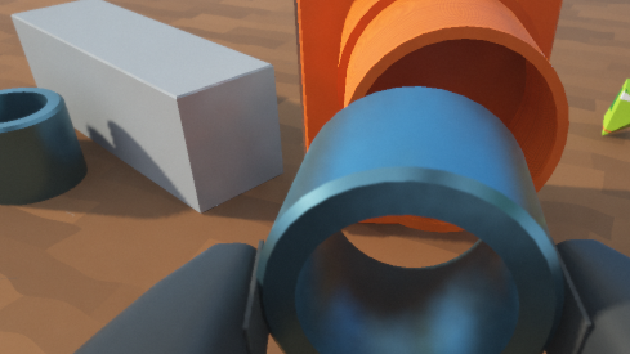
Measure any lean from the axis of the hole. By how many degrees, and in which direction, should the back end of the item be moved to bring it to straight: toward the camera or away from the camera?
6.0°, away from the camera
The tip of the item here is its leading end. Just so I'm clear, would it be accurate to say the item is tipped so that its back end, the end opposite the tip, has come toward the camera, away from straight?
Yes
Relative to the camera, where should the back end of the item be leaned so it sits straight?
Away from the camera
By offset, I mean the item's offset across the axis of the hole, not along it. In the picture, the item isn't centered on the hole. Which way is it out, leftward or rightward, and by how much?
Leftward, 8.8 mm
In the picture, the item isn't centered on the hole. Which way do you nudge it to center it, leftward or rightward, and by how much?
Rightward, 8.8 mm
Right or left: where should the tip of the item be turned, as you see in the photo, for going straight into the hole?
left
